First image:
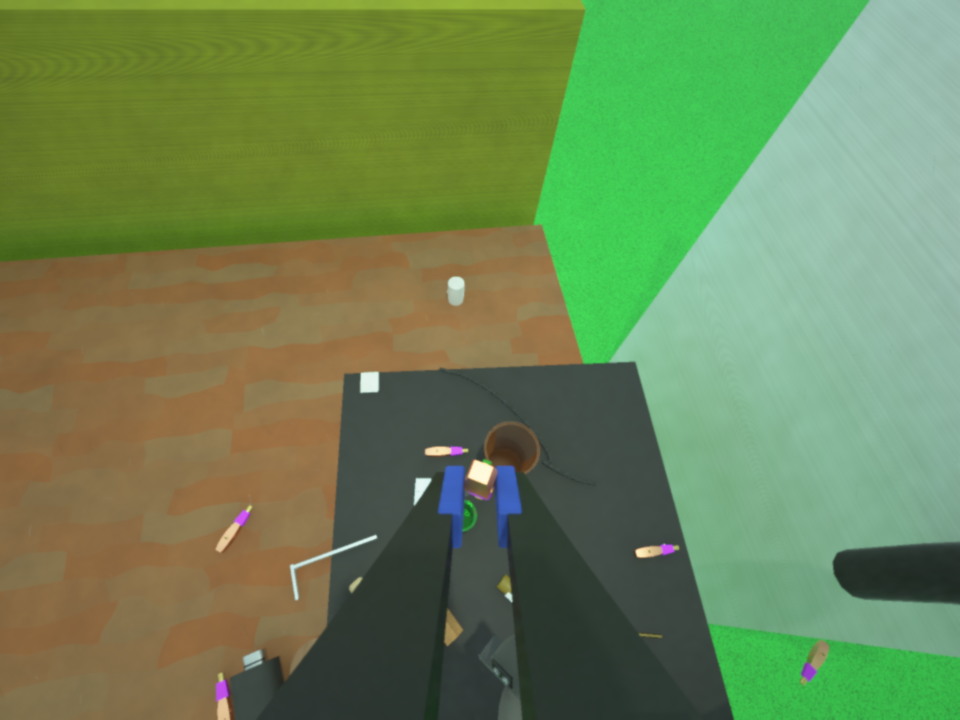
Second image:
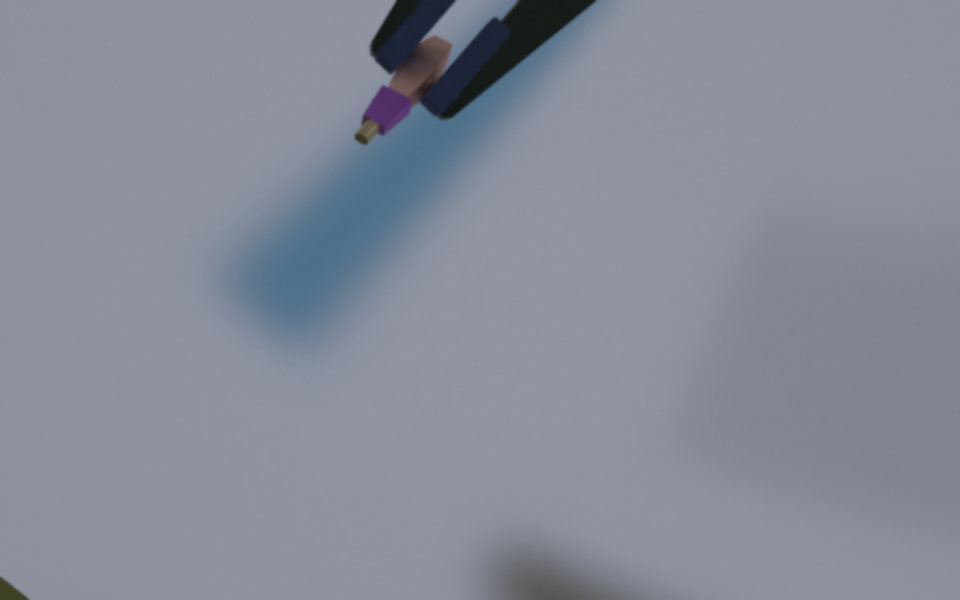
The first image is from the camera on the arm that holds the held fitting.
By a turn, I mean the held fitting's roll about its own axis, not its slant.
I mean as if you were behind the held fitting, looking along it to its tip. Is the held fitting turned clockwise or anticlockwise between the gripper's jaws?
Clockwise
